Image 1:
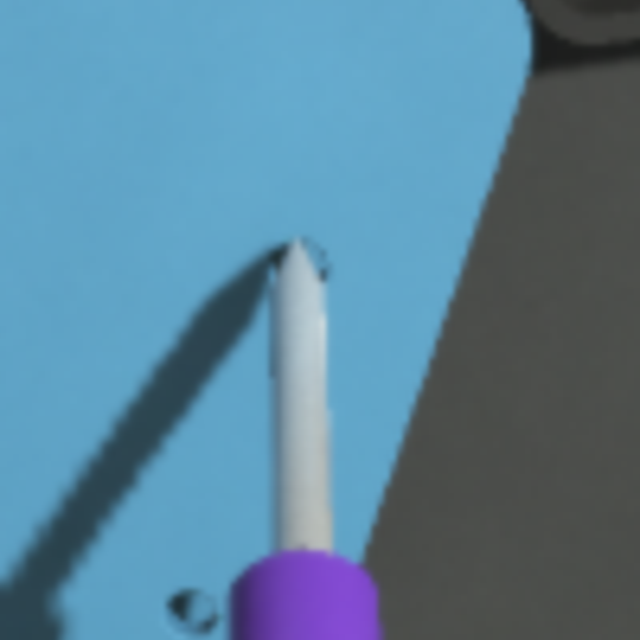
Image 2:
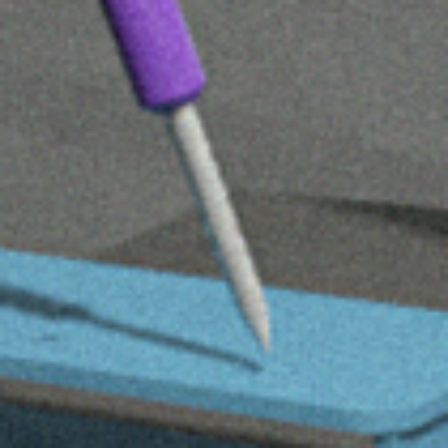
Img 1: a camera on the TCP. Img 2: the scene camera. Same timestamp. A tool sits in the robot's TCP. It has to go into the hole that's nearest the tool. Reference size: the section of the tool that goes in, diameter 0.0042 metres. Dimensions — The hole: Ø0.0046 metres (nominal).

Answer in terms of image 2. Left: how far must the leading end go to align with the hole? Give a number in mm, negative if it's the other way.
3.1

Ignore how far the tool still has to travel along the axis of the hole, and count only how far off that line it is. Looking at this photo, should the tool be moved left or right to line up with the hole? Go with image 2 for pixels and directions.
It should be moved left.

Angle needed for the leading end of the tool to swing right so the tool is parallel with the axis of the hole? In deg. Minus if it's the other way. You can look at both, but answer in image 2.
-22

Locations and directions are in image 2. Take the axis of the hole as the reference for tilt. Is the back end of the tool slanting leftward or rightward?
It slants leftward.

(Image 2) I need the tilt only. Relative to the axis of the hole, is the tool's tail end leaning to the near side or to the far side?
Far side

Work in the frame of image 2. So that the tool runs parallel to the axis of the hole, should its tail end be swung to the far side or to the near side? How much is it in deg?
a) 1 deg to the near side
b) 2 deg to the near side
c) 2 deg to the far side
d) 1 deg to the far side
b
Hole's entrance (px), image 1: [297, 268]
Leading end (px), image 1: [295, 241]
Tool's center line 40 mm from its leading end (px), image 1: [302, 611]
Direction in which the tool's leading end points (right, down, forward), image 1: [0.01, -0.81, 0.58]
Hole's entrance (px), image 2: [246, 368]
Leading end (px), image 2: [268, 351]
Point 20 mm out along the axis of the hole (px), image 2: [250, 230]
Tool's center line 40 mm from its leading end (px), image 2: [169, 87]
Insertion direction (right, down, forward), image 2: [-0.03, 0.95, 0.30]
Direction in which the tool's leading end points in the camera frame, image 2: [0.34, 0.90, 0.25]
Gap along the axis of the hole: 2.7 mm
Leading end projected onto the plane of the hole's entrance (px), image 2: [267, 370]
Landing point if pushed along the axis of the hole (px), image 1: [296, 232]
